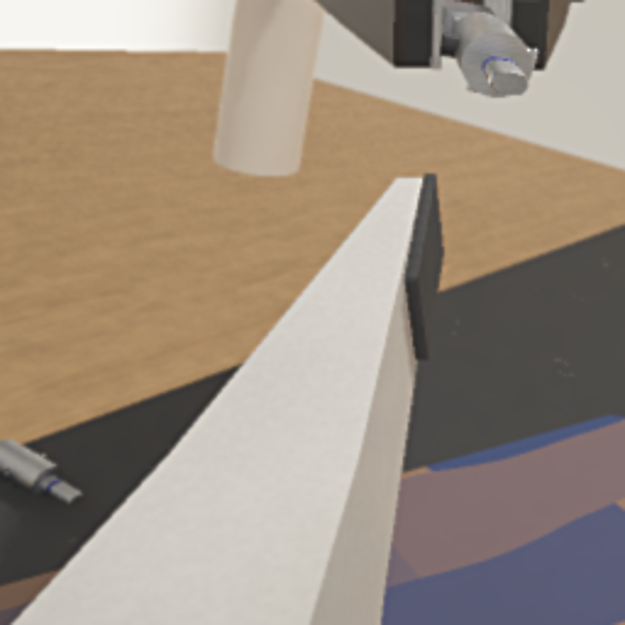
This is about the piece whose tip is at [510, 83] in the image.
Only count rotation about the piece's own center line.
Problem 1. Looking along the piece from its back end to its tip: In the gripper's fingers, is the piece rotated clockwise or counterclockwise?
Counterclockwise
